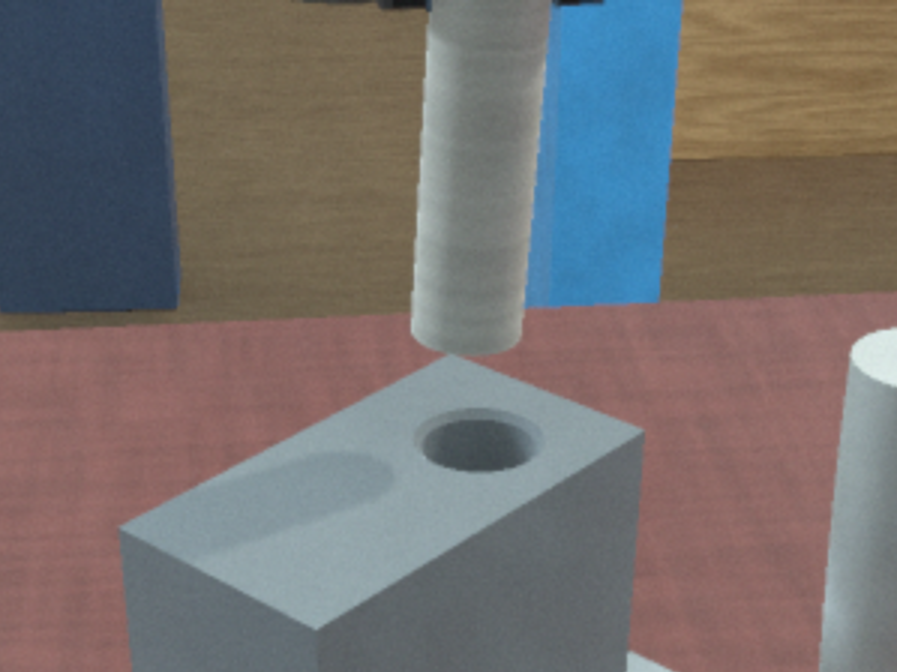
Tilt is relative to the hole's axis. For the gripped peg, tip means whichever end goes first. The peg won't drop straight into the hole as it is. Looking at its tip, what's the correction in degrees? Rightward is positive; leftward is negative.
+3°

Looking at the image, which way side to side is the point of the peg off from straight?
Left

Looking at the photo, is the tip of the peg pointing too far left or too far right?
It's pointing too far left.

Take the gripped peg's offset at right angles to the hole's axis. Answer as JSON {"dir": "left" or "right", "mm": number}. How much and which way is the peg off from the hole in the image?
{"dir": "left", "mm": 2.4}

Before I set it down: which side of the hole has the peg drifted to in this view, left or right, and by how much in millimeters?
Left, 2.4 millimeters

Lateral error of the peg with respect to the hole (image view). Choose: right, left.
Left
